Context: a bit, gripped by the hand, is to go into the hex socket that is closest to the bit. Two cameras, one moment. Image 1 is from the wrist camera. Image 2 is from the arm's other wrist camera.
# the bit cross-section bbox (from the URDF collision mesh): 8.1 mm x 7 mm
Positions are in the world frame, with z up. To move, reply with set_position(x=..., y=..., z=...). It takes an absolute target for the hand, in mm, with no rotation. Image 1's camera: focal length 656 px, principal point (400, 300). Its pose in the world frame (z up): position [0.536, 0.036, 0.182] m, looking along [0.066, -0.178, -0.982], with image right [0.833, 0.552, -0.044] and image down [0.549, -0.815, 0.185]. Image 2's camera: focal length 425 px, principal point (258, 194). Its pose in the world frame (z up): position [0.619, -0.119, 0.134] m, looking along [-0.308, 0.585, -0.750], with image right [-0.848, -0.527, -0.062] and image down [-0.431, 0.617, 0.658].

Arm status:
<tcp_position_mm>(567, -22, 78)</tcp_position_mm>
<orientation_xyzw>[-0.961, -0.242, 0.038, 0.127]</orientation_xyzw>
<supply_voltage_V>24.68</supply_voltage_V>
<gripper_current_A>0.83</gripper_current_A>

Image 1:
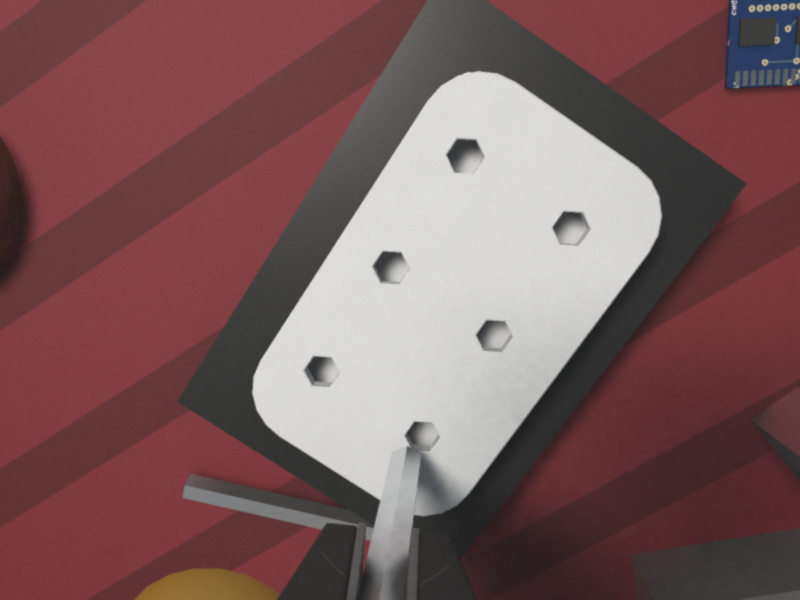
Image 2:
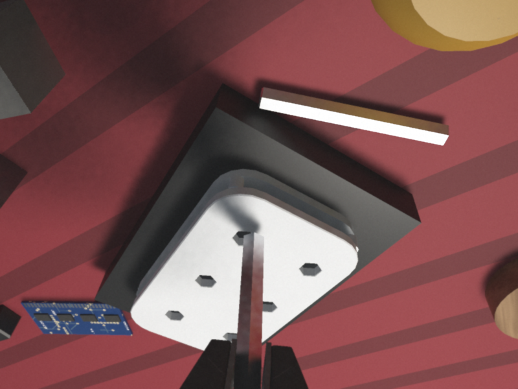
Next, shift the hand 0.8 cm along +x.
set_position(x=575, y=-22, z=78)
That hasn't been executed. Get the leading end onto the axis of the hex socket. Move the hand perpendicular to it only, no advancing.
set_position(x=568, y=-16, z=78)
